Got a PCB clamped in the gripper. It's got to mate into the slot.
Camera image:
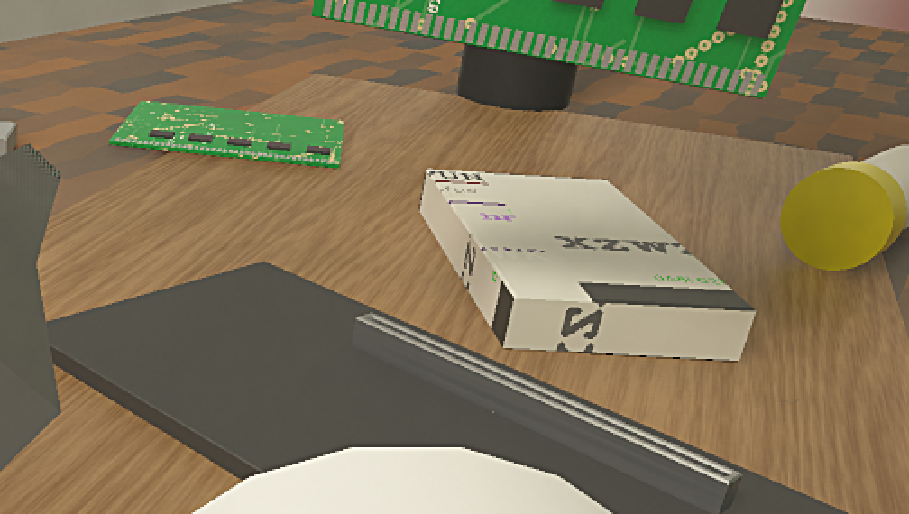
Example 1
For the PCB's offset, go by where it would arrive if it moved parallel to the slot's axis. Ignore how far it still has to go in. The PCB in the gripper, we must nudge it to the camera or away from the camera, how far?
To the camera, 6.8 mm.
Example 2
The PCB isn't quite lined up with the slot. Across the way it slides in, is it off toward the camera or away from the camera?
away
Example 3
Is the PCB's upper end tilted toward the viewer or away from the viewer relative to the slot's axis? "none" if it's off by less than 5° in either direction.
none
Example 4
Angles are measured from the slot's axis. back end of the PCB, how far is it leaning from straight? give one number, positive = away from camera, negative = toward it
-4°
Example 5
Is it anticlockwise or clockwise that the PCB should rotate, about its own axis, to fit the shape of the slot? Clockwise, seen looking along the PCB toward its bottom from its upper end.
clockwise
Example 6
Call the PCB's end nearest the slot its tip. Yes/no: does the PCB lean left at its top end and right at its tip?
no
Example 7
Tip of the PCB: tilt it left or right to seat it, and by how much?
Right by 5°
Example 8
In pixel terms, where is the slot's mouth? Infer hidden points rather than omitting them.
x=527, y=386
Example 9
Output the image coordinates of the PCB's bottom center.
x=532, y=55
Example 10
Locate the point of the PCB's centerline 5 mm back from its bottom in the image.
x=541, y=27
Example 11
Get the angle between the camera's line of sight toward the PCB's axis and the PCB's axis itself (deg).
77
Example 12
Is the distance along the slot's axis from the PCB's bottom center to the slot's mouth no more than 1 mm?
no
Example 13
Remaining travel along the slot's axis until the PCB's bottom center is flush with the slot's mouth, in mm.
60.6 mm
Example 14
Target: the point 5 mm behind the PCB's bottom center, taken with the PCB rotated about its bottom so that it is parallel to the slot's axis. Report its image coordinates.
x=539, y=26
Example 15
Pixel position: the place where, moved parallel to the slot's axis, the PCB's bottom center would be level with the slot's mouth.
x=468, y=360
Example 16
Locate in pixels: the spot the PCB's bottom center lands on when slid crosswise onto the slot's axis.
x=604, y=71
